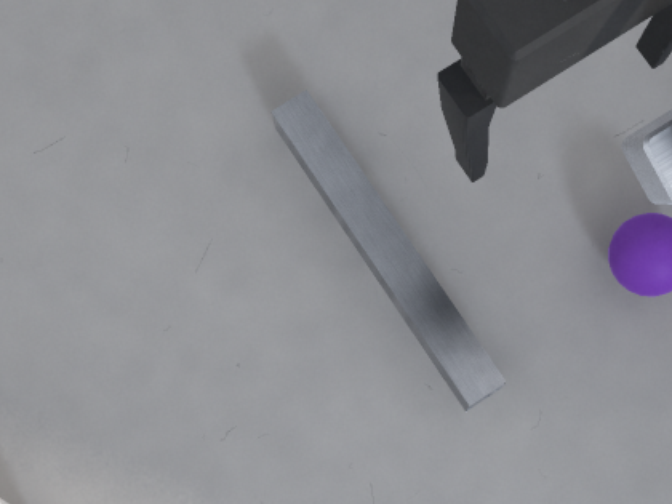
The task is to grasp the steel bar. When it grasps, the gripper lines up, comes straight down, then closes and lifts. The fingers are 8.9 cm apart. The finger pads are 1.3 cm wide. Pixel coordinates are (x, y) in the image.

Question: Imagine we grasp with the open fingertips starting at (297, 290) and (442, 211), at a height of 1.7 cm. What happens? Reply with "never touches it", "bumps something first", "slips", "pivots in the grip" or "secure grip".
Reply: secure grip
